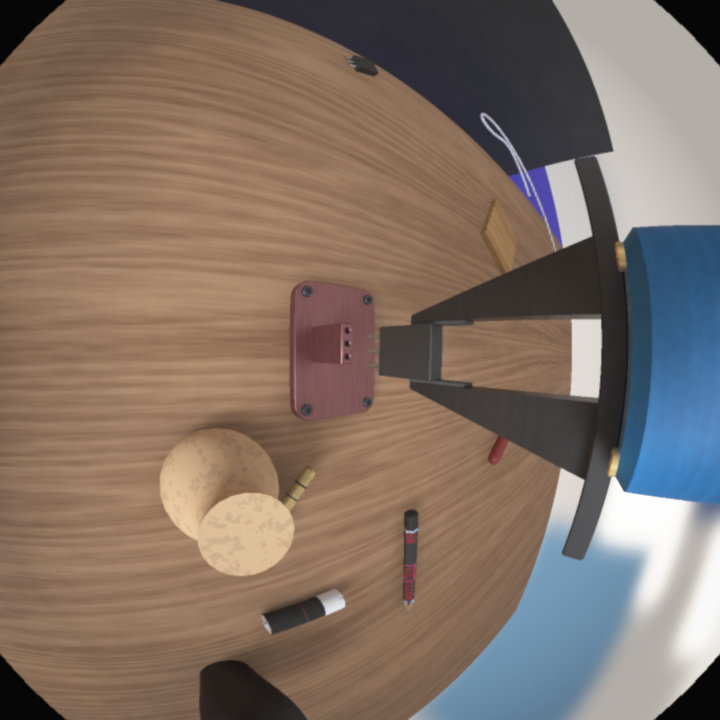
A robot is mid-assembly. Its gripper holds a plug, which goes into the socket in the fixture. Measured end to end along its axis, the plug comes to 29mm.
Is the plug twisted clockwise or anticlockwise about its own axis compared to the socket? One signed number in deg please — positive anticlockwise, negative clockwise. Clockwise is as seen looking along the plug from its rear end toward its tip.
-1
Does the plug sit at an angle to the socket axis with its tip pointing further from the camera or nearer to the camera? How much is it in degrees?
Nearer, 1°
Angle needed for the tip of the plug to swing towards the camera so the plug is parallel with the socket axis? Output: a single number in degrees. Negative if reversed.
-1
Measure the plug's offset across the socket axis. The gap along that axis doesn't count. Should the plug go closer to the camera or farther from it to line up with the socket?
Closer
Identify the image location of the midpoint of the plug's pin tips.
(369, 350)
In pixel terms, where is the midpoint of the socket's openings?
(347, 343)
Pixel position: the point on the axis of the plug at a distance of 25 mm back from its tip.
(425, 352)
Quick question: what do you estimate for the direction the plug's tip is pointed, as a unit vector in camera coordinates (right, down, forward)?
[-0.64, -0.04, 0.77]
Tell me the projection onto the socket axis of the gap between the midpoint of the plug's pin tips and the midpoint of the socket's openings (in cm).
1.14 cm
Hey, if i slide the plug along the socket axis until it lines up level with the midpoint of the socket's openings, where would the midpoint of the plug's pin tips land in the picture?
(350, 350)
